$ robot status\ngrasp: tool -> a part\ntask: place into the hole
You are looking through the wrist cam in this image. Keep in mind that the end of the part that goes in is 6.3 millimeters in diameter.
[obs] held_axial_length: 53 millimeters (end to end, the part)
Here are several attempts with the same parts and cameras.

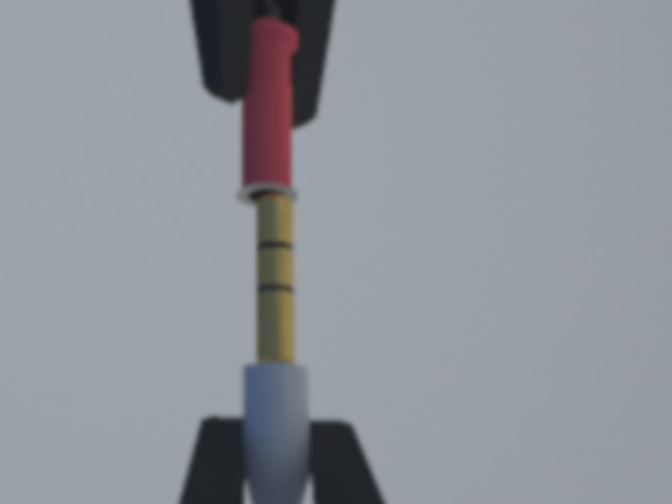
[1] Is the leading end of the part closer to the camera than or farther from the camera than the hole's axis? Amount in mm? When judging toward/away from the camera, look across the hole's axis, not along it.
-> Closer, 7.3 mm

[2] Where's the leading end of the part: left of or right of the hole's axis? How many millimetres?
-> Right, 1.4 mm

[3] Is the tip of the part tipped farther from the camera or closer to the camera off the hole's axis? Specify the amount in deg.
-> Closer, 3°
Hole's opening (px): (266, 195)

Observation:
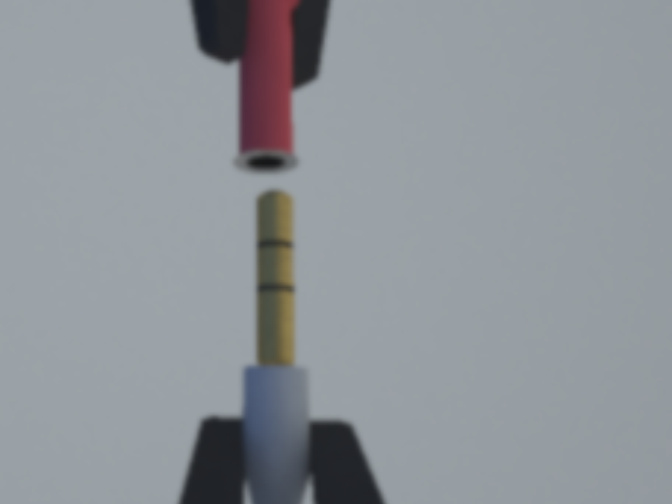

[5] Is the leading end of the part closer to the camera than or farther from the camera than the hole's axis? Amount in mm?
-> Farther, 1.4 mm

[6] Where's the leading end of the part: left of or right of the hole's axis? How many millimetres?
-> Right, 1.5 mm

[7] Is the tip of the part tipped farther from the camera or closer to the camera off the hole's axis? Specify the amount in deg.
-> Closer, 4°
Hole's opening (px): (265, 162)

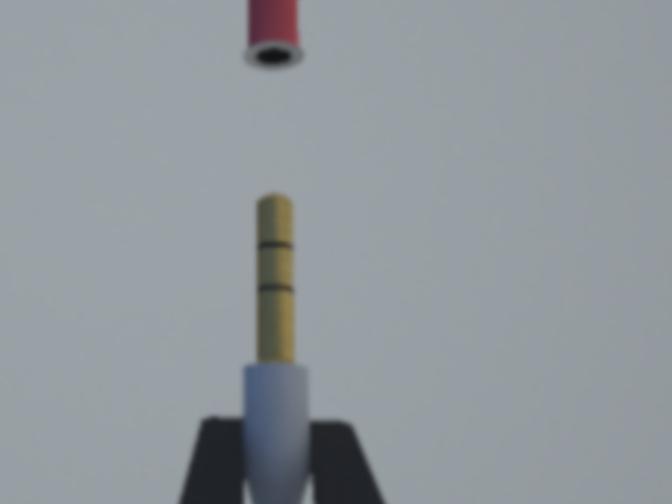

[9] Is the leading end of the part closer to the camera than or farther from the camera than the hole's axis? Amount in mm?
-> 0.0 mm

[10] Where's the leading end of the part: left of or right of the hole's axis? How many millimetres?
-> 0.0 mm

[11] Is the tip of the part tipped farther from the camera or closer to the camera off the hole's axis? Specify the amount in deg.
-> 0°
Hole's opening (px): (273, 56)

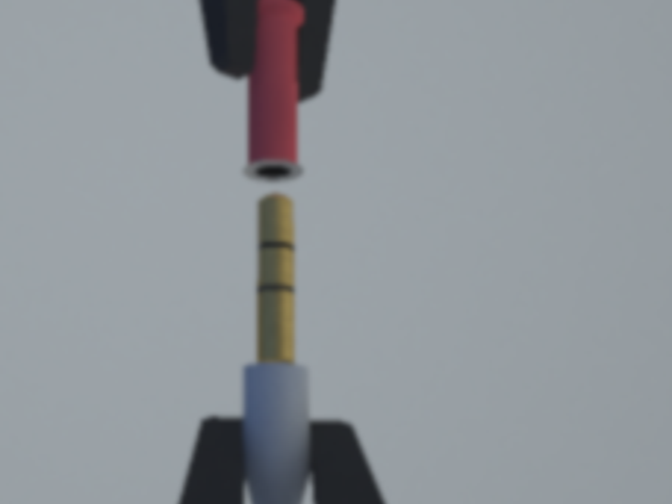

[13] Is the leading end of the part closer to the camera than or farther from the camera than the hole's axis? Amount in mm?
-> Closer, 8.9 mm

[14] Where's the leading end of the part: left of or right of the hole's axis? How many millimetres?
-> Right, 0.4 mm

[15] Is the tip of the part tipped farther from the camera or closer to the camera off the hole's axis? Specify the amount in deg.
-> 0°
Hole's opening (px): (273, 171)
